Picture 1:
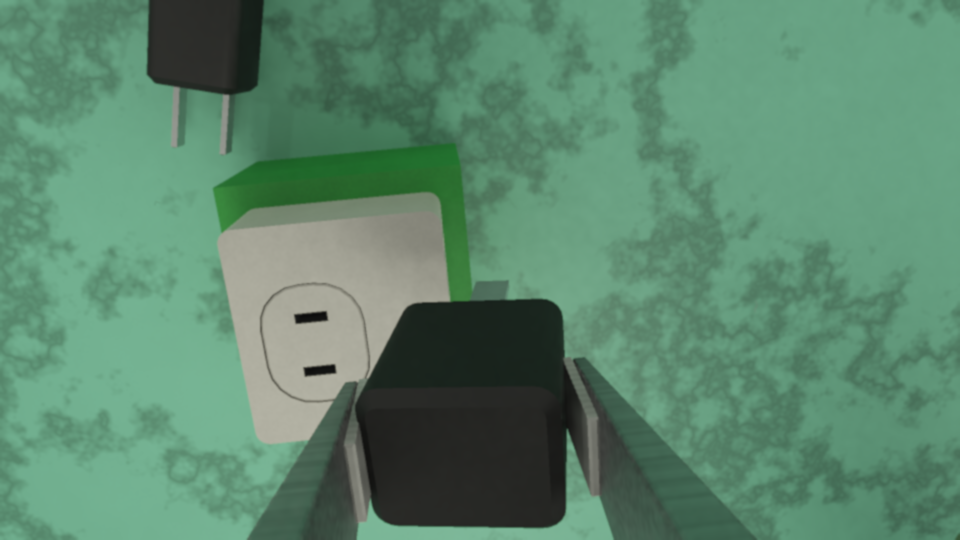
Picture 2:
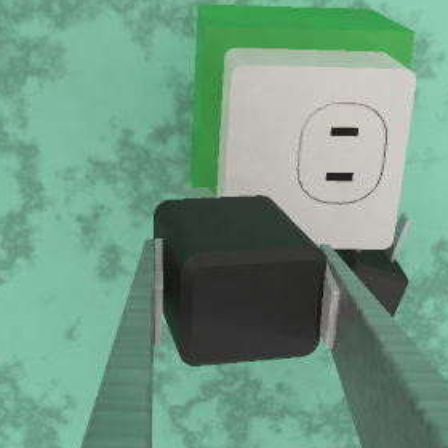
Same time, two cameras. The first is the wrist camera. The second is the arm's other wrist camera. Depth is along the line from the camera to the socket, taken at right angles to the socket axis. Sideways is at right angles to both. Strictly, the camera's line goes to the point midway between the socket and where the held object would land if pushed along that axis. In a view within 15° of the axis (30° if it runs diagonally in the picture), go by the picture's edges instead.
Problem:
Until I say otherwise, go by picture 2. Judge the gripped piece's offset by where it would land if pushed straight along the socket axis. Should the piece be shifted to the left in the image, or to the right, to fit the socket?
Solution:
It should be shifted to the right.

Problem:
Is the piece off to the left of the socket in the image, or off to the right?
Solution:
It's off to the left.

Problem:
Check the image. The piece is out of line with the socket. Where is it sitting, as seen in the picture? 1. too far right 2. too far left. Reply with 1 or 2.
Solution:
2

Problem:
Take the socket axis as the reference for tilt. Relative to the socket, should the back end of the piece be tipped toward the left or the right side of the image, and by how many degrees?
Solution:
Toward the left side, 11.3 degrees
